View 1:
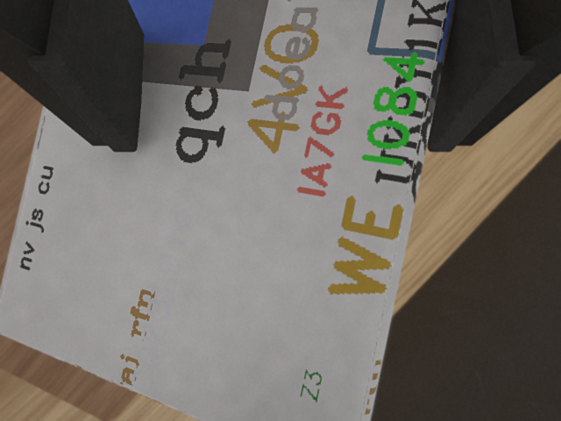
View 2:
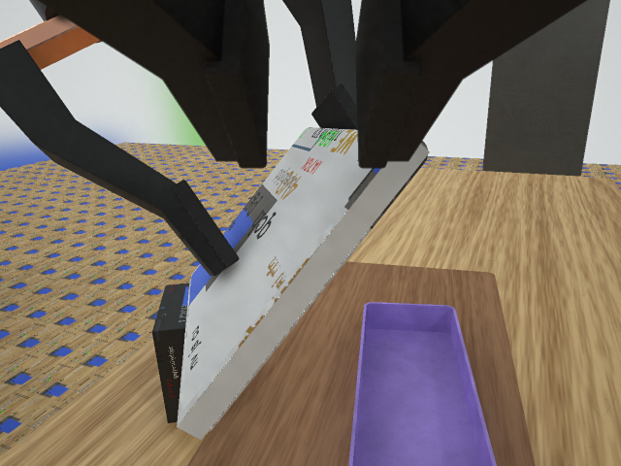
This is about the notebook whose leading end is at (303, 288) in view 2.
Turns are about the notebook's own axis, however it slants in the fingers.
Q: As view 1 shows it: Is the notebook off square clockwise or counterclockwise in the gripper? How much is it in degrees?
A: Clockwise, 21°
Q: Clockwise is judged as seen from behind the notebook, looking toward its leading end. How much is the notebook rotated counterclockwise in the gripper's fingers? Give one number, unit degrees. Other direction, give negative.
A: -21
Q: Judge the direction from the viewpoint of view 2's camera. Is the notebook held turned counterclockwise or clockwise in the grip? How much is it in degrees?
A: Counterclockwise, 21°
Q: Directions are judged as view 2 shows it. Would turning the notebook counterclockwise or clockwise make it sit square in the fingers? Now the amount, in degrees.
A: Clockwise, 21°
